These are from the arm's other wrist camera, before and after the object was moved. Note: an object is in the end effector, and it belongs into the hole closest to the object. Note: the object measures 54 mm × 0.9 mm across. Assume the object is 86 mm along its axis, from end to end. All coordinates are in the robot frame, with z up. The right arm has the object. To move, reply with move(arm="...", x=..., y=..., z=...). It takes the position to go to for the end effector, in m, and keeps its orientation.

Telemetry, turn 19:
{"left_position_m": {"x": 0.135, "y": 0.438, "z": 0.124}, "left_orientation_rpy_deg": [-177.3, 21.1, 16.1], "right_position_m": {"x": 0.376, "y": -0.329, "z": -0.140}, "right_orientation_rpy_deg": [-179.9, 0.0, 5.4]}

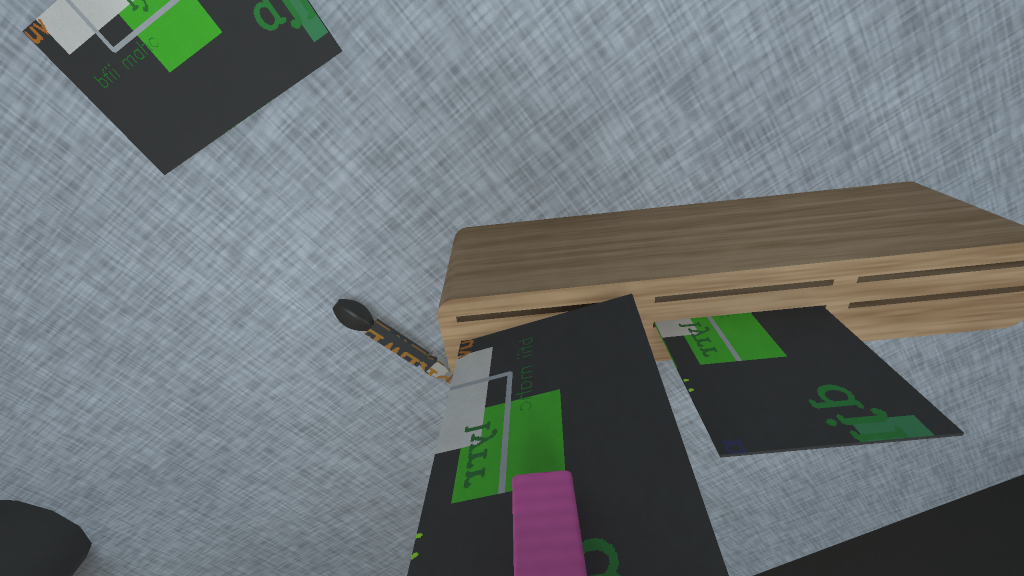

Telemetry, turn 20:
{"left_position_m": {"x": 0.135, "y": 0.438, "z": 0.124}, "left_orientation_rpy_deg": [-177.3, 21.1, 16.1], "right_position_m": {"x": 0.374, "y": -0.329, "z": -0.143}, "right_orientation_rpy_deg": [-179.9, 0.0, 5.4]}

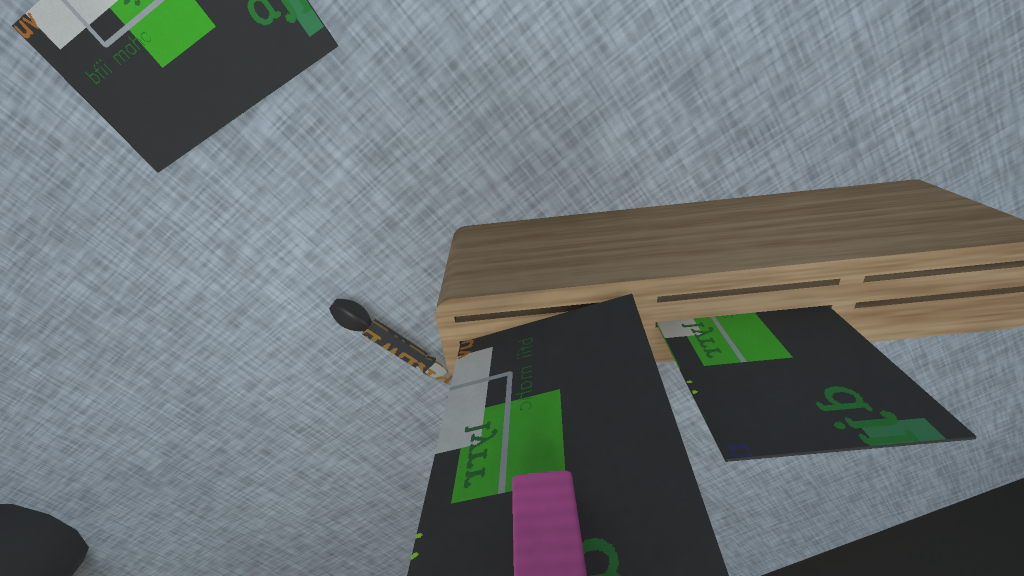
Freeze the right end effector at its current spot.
move(arm="right", x=0.374, y=-0.329, z=-0.143)

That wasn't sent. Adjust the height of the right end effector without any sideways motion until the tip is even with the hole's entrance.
move(arm="right", x=0.374, y=-0.329, z=-0.148)

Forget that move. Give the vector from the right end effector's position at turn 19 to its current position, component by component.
{"x": -0.002, "y": 0.000, "z": -0.003}
